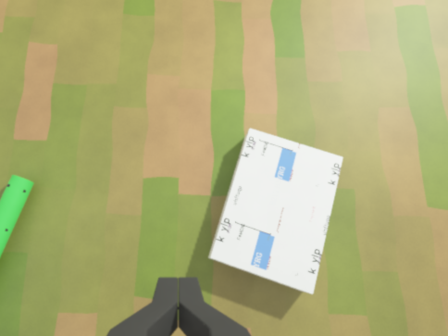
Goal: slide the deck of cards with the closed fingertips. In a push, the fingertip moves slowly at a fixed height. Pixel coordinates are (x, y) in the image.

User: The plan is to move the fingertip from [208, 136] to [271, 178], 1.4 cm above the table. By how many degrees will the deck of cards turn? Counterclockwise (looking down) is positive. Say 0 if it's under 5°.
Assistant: -19

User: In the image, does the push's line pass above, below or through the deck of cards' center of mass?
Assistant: Above it

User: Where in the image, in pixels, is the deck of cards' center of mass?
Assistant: [275, 207]
